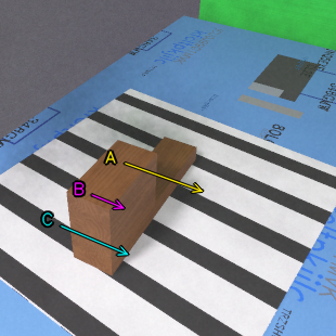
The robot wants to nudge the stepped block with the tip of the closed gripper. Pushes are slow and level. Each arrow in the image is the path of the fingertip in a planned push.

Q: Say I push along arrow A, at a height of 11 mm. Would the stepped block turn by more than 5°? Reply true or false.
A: true
